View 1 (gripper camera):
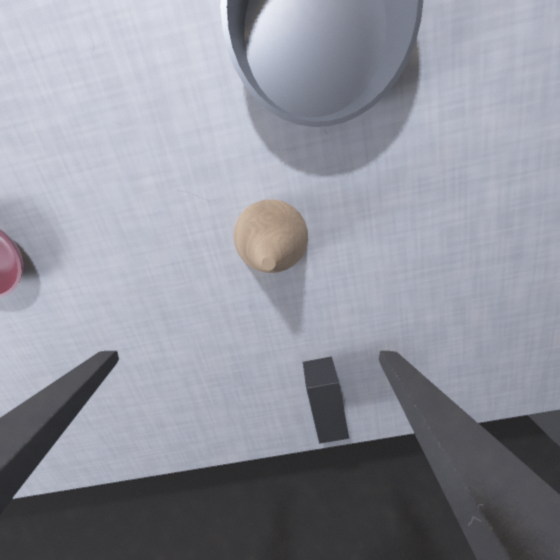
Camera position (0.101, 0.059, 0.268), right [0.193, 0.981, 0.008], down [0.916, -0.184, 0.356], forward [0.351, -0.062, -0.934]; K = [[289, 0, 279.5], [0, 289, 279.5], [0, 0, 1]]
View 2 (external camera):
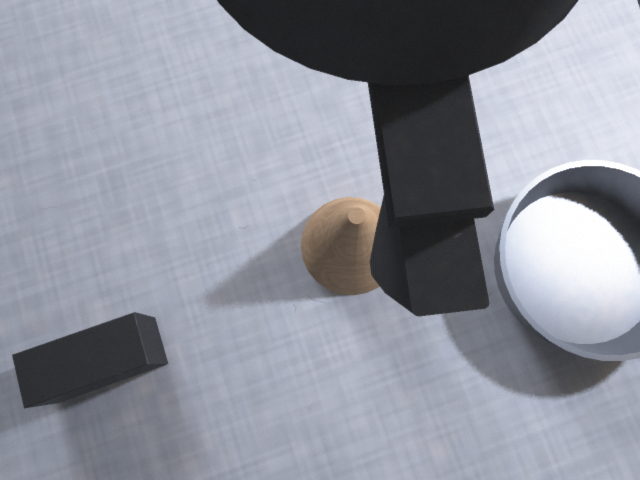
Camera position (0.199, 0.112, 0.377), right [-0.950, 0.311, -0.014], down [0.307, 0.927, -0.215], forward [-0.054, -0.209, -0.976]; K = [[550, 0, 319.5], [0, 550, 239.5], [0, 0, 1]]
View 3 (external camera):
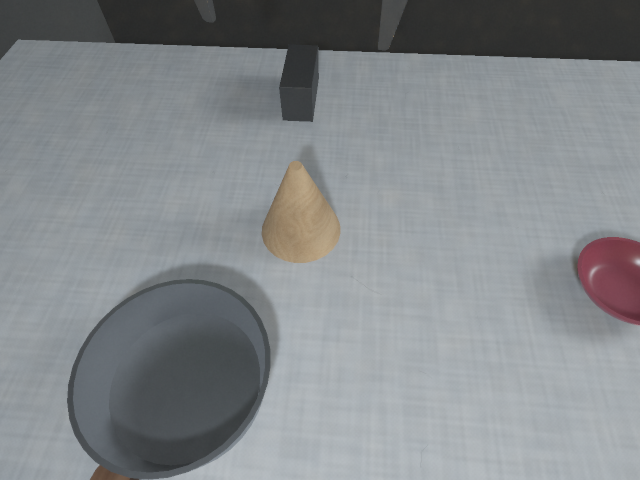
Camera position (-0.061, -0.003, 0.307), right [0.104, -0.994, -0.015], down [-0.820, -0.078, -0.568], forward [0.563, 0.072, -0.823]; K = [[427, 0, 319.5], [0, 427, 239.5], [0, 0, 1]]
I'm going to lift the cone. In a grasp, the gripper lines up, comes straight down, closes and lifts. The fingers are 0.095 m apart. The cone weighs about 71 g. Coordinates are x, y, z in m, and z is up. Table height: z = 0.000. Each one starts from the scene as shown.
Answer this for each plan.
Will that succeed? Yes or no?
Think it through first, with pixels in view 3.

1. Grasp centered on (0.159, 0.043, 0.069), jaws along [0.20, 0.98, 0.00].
Open fingertips: (236, 162) and (355, 188)
Their height above the table: 0.069 m
Way in: clear.
The fingers overlap it by 0.011 m from their tips.
Width at the pads: 0.017 m
Once gripped, the pads press on it about 20° from head-on.
Weight: about 71 g
Center of mass: (299, 213), 0.000 m horizontally from the middle of where it's gripped
The pads can hold that.
Answer: Yes

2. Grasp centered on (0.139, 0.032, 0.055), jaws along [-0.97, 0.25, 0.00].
Open fingertips: (282, 258) and (328, 165)
Their height above the table: 0.055 m
Way in: clear.
The fingers overlap it by 0.007 m from their tips.
They only catch its edge, so the first finger pushes it aside.
Answer: No

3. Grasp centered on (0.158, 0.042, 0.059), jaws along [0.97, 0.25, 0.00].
Open fingertips: (289, 142) and (303, 234)
Their height above the table: 0.059 m
Way in: clear.
The fingers overlap it by 0.021 m from their tips.
Width at the pads: 0.025 m
Once gripped, the pads press on it about 20° from head-on.
Weight: about 71 g
Center of mass: (299, 213), 0.001 m horizontally from the middle of where it's gripped
The pads can hold that.
Answer: Yes

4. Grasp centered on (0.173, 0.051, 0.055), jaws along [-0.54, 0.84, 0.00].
Open fingertips: (232, 193) and (339, 153)
Their height above the table: 0.055 m
Way in: clear.
Between the pads: nothing. They close 0.002 m to the side of it.
Answer: No

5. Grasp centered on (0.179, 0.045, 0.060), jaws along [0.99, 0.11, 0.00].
Open fingertips: (297, 124) and (294, 210)
Their height above the table: 0.060 m
Way in: clear.
The fingers overlap it by 0.020 m from their tips.
Width at the pads: 0.023 m
Once gripped, the pads press on it about 20° from head-on.
Weight: about 71 g
Center of mass: (299, 213), 0.001 m horizontally from the middle of where it's gripped
The pads can hold that.
Answer: Yes

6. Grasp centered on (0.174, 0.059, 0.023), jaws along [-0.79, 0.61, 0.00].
Open fingertips: (240, 230) and (320, 168)
Their height above the table: 0.023 m
Way in: clear.
The fingers overlap it by 0.015 m from their tips.
They meet a corner or a slope.
That's too steep for friction to hold.
Answer: No
